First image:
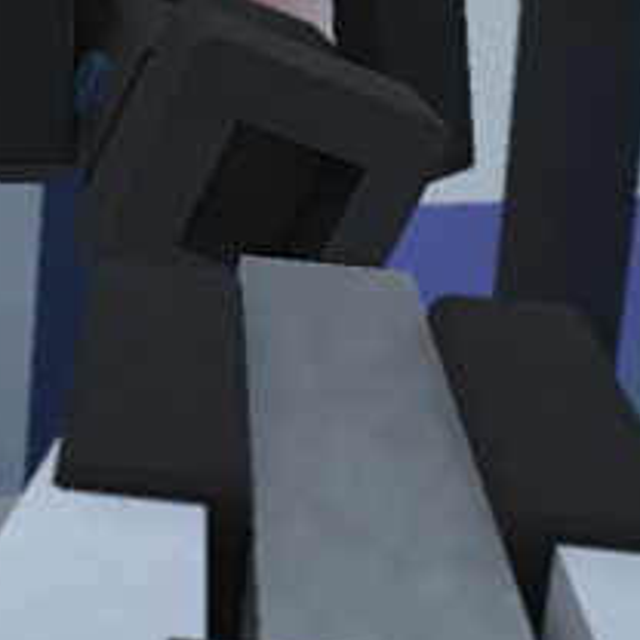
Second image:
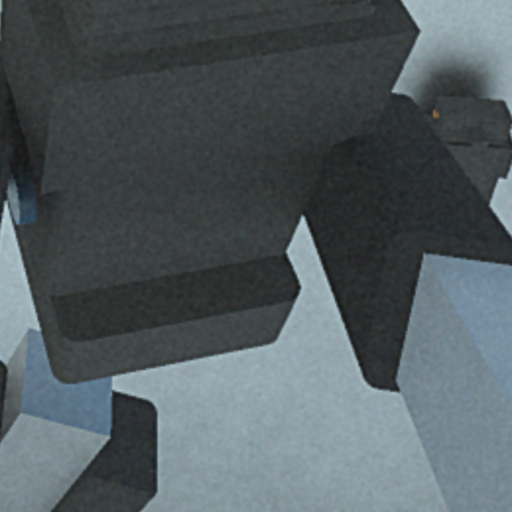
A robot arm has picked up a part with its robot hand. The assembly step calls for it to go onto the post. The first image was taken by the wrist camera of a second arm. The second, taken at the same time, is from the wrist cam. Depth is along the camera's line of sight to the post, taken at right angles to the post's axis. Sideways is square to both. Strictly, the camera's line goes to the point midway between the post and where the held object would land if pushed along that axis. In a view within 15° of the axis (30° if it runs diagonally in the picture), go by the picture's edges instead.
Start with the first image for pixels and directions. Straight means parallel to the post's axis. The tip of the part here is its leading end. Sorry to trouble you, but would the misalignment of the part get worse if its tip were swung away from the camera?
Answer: Yes

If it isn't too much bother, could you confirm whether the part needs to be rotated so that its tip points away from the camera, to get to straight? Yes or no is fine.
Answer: No

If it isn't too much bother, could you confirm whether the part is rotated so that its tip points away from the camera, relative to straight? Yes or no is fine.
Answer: Yes

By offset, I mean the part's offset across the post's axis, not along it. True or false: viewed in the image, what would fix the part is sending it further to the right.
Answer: True

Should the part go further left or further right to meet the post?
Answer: right

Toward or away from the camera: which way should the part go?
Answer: Away from the camera

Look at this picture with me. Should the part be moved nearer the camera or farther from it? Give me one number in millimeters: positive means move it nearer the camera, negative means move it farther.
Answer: -1.0 mm

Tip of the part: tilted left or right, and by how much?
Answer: Right by 12°

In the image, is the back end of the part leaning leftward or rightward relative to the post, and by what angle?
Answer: Leftward, 12°
